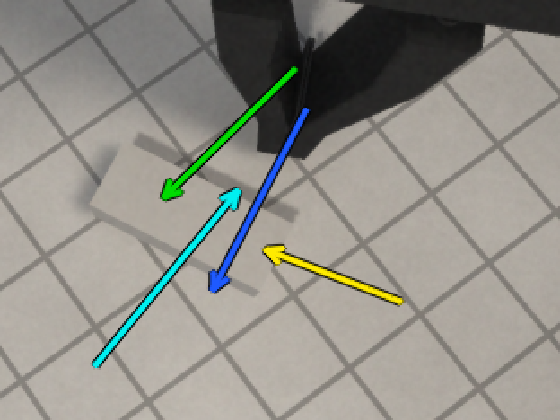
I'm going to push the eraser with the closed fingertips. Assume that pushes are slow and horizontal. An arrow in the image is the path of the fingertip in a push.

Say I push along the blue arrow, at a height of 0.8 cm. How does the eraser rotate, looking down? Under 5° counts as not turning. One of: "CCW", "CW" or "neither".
CW
